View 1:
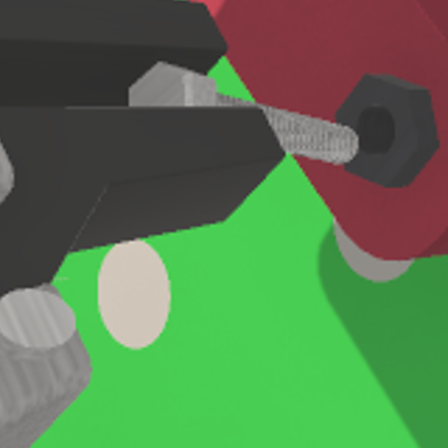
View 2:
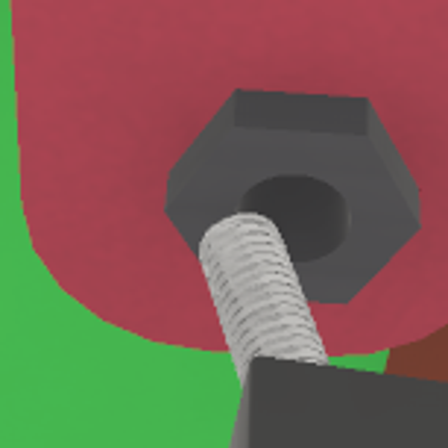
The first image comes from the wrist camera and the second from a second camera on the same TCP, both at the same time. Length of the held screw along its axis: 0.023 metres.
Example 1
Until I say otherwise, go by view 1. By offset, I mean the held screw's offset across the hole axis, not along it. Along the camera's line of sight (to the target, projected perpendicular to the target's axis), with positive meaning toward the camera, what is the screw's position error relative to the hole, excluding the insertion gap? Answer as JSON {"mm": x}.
{"mm": -2.1}
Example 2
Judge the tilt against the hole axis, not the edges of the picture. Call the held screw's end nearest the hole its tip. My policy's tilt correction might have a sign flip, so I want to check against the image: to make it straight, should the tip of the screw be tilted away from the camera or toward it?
The tip should be tilted toward the camera.
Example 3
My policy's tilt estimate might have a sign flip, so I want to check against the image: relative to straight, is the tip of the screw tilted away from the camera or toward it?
The tip is tilted away from the camera.
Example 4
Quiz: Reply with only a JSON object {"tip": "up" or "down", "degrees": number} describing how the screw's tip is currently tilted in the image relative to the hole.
{"tip": "down", "degrees": 10.8}
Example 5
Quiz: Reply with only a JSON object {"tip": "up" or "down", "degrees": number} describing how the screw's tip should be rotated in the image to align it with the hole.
{"tip": "up", "degrees": 10.8}
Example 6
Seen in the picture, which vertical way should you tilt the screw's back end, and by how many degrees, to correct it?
Down, 10.8°
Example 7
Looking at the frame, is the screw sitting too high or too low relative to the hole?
Too low
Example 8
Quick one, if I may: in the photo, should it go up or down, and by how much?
Up, 1.5 mm
